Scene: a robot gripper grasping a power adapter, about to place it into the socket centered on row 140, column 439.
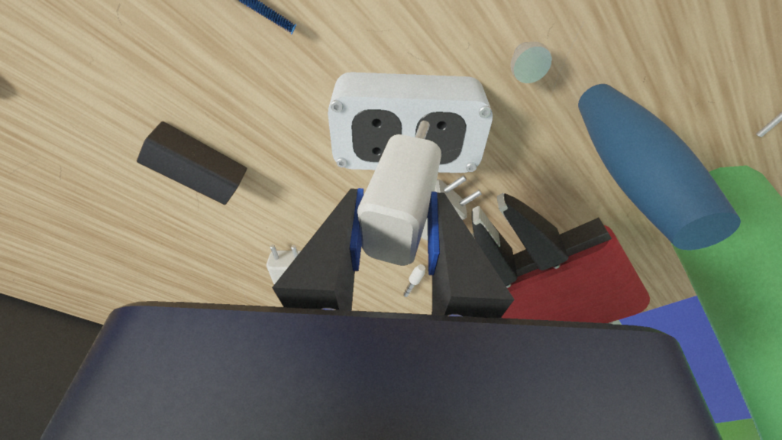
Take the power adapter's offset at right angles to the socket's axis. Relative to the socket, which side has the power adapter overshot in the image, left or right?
Left
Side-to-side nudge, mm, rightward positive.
8.4 mm
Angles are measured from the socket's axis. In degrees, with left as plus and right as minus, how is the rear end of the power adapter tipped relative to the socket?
+17°
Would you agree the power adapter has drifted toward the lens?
Yes
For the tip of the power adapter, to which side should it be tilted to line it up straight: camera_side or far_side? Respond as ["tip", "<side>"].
["tip", "far_side"]
